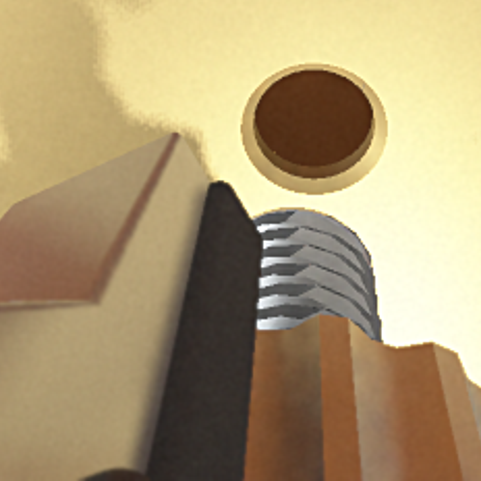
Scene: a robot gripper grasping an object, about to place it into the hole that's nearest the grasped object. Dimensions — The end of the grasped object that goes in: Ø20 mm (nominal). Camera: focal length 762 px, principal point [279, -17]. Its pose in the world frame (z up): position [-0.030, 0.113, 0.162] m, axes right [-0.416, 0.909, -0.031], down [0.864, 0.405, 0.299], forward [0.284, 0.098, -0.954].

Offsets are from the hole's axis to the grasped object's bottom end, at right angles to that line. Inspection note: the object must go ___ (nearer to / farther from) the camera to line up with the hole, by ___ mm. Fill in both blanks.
Nearer to, 1.5 mm
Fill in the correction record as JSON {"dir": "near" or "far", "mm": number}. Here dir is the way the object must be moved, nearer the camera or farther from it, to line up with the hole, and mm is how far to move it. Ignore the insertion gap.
{"dir": "near", "mm": 1.5}
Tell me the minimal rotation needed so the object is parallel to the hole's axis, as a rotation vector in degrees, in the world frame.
[0, 0, 0]
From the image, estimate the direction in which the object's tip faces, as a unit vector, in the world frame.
[0.01, 0.00, -1.00]
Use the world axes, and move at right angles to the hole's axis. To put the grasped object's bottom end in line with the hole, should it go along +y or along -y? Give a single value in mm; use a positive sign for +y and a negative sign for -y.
+2.0
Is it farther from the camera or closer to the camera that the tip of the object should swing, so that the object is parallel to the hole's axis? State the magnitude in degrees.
0 deg
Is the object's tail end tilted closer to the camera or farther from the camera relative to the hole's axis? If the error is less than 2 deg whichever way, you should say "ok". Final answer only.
ok
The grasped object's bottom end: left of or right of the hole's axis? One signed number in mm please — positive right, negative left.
-2.9
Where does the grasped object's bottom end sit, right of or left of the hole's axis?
Left
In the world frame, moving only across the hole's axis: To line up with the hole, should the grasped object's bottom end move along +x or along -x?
-x
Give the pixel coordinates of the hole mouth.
[314, 130]
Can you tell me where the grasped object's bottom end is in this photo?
[293, 271]
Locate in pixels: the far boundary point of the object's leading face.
[293, 331]
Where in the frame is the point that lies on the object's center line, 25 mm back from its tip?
[291, 448]
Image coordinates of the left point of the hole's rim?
[252, 130]
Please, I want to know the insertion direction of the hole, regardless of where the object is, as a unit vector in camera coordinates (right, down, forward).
[0.03, -0.30, 0.95]
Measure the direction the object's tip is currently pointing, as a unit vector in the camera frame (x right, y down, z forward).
[0.03, -0.29, 0.96]
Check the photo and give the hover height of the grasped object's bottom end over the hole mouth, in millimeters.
33.4 mm
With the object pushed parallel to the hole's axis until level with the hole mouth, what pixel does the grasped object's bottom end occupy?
[296, 138]
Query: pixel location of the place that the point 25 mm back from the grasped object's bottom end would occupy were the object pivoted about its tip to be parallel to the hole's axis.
[289, 449]
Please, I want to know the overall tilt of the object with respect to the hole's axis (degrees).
1 deg
